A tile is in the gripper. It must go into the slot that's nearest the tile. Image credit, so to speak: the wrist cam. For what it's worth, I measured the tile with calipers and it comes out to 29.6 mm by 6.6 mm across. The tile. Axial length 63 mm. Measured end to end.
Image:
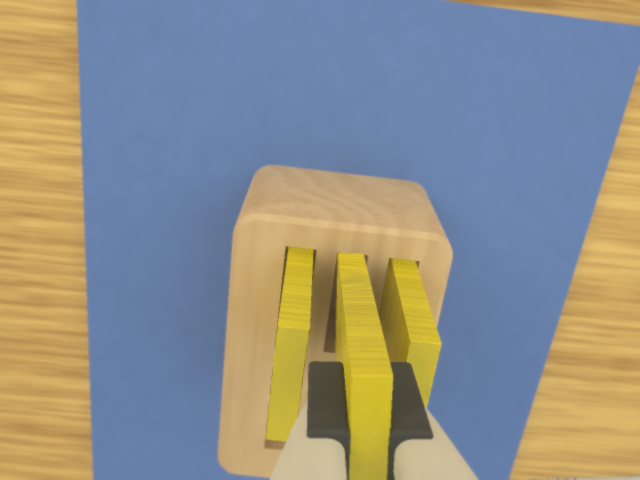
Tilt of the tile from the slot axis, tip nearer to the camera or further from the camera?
Further

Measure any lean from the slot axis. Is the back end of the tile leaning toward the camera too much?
Yes

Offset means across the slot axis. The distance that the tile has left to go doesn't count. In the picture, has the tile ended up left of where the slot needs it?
No

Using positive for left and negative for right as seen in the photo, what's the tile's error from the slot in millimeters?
-1 mm

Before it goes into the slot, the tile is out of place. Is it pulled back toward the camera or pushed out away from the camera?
Pulled back

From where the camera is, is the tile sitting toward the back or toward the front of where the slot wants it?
front

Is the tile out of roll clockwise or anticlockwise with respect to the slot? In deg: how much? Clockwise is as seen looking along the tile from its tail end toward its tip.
Anticlockwise, 6°

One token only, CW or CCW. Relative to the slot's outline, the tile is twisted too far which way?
CCW

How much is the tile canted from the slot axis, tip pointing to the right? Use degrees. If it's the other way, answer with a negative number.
-1
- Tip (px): (348, 305)
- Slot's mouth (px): (344, 305)
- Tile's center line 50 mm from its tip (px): (362, 410)
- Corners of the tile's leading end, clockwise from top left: (337, 252), (363, 252), (359, 356), (335, 356)
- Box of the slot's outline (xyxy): [323, 251, 368, 355]
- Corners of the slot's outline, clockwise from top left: (337, 251), (368, 255), (351, 355), (323, 351)
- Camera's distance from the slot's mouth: 16.6 cm
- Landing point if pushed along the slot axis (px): (348, 299)
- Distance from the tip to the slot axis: 0.2 cm
